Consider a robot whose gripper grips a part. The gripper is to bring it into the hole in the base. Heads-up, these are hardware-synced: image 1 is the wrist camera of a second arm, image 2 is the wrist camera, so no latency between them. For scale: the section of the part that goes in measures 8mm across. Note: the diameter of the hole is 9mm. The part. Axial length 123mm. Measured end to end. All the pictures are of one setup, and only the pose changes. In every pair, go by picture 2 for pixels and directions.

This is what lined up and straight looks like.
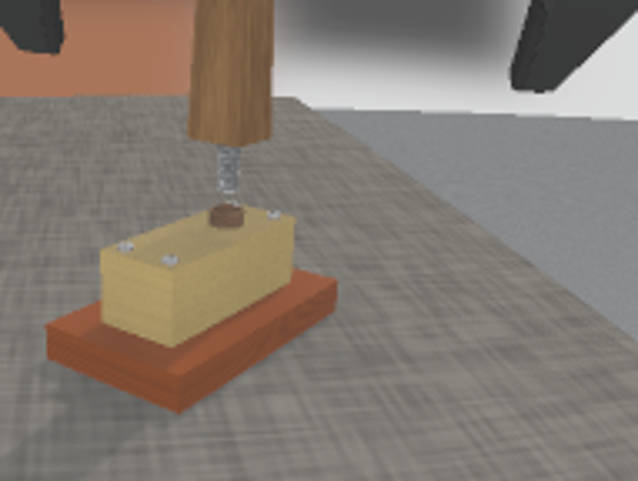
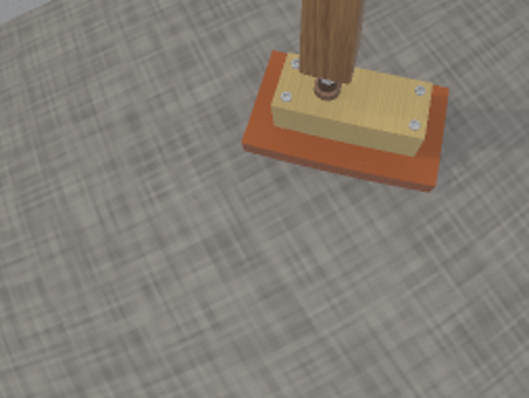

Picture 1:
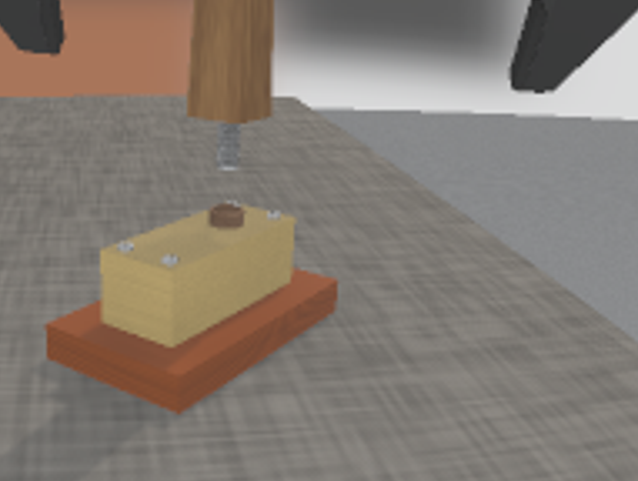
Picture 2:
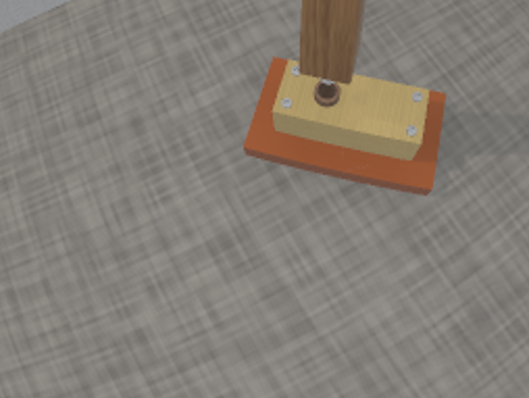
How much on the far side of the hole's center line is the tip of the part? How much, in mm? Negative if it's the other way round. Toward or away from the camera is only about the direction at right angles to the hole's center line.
-0.4
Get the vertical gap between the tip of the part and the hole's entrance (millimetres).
14.5 mm

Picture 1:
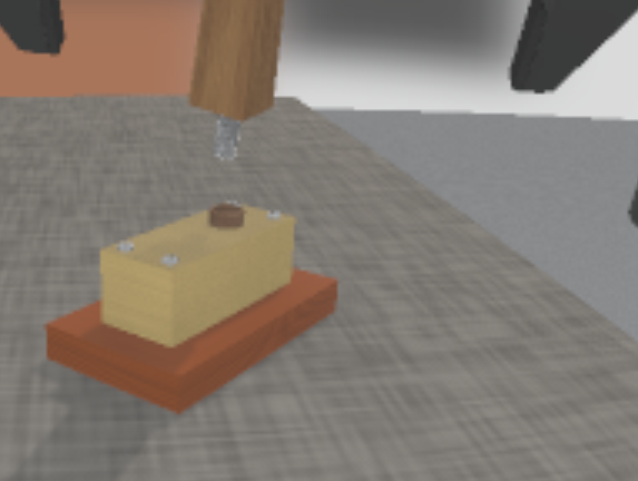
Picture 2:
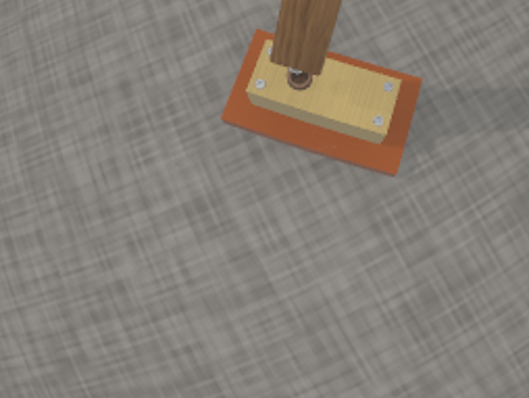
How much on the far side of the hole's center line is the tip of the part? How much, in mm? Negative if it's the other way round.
-1.7
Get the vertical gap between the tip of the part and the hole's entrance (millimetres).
18.7 mm

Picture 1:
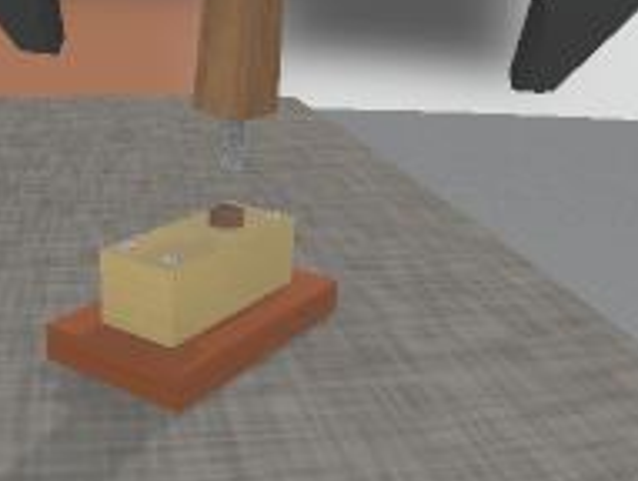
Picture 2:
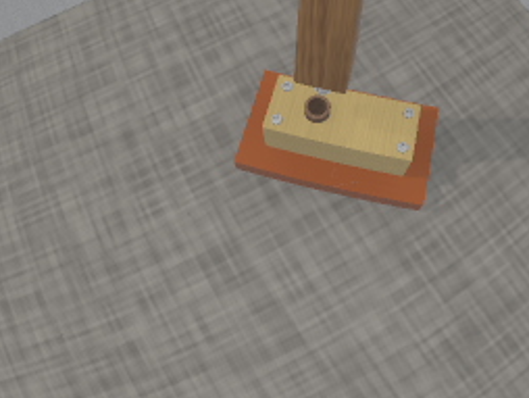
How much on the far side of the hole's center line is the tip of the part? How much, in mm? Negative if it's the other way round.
1.7
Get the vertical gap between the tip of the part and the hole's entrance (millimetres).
17.0 mm

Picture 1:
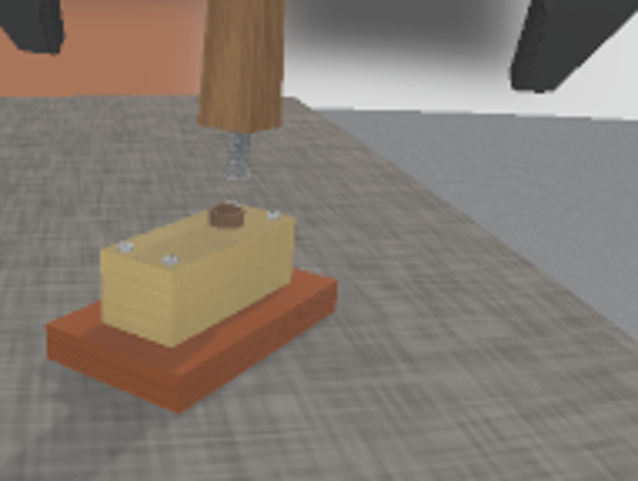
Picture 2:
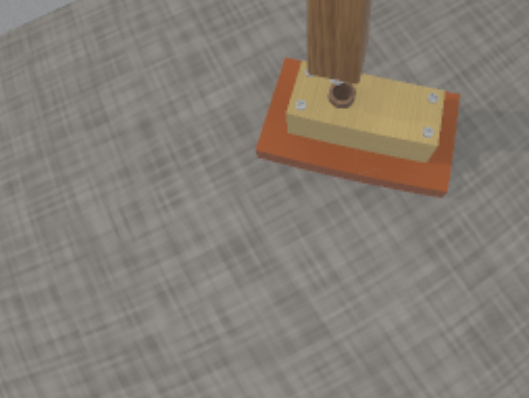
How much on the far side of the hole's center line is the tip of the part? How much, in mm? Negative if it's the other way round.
1.7
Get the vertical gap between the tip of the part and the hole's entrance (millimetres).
10.8 mm
